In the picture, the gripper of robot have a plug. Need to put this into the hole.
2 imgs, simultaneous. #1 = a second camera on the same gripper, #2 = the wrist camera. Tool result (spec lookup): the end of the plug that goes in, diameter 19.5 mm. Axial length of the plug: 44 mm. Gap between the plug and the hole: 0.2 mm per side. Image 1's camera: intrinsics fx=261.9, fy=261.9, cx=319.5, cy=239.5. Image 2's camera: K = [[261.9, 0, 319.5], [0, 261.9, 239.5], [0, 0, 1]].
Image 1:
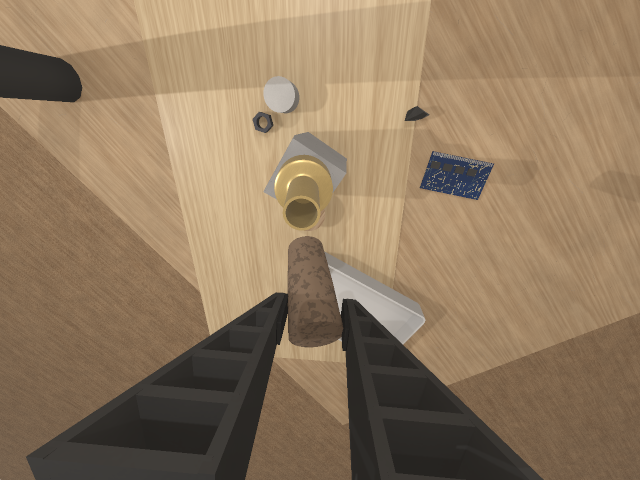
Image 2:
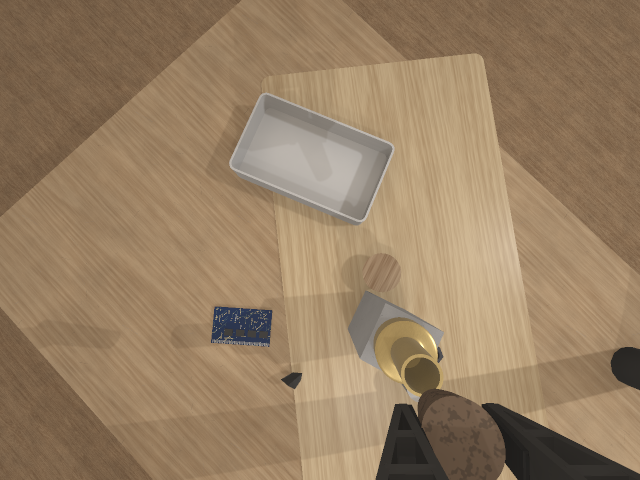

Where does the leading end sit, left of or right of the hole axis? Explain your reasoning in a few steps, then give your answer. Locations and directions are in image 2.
Leading end at (438, 411), hole at (422, 375)
Gap along the axis ≈ 42.2 mm
Pushed straight in, it lands at (415, 375)
Its miss has a component of 6.2 px left
Scale that way ≈ 1.8 px/mm
Offset = 6.2 / 1.8 = 3.4 mm
So: left

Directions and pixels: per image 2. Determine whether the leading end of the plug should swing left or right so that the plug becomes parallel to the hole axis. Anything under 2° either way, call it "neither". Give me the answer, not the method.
left

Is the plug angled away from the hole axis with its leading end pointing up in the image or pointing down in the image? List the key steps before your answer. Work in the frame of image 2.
Leading end at (438, 411)
30 mm back along its center line: (452, 427)
If it were straight, that would be at (469, 460)
The difference has a component of 28.5 px up in the image
At about 3.51 px/mm, that's 28.5 / 3.51 = 8.1 mm
Its back end leans asin(8.1 / 30) = 16° that way, so its leading end points down in the image
So: down
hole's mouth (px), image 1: (301, 213)
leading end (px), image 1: (305, 248)
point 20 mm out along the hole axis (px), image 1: (300, 227)
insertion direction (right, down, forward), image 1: [-0.03, -0.48, 0.88]
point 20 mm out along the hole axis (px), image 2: (432, 390)
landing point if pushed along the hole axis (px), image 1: (307, 214)
